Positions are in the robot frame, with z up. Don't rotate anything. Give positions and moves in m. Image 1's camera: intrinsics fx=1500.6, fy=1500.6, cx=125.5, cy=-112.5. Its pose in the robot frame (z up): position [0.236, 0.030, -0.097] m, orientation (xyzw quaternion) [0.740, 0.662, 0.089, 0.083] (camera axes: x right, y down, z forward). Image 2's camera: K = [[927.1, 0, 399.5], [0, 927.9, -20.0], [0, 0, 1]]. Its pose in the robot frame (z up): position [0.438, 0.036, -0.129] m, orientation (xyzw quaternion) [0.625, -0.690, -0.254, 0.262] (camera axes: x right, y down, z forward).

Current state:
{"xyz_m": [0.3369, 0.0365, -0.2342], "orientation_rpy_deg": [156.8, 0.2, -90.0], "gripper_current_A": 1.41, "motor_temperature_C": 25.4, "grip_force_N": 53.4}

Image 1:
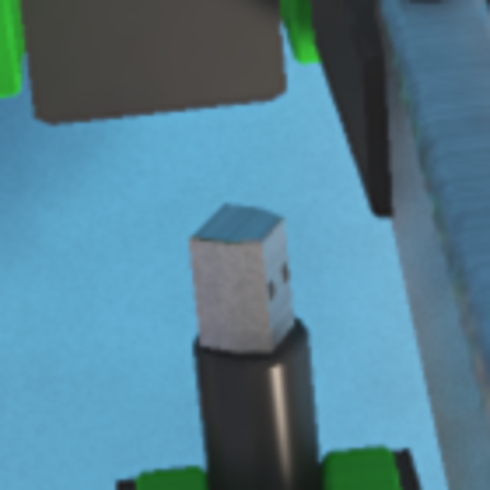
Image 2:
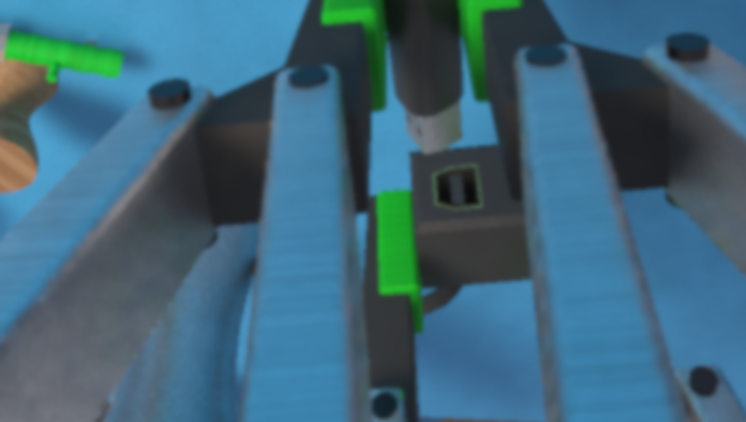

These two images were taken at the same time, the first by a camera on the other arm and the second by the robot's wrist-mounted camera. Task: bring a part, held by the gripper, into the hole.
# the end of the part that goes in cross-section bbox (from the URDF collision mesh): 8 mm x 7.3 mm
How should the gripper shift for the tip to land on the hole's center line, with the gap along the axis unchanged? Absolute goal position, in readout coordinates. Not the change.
[0.3369, 0.0329, -0.2329]
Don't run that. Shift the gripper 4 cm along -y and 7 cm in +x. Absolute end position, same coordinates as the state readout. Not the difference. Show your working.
Now at [0.3369, 0.0365, -0.2342]
Move by [0.0700, -0.0400, 0.0000]
x: 0.3369 + 0.0700 = 0.4069
y: 0.0365 - 0.0400 = -0.0035
z: -0.2342 + 0.0000 = -0.2342
=> [0.4069, -0.0035, -0.2342]
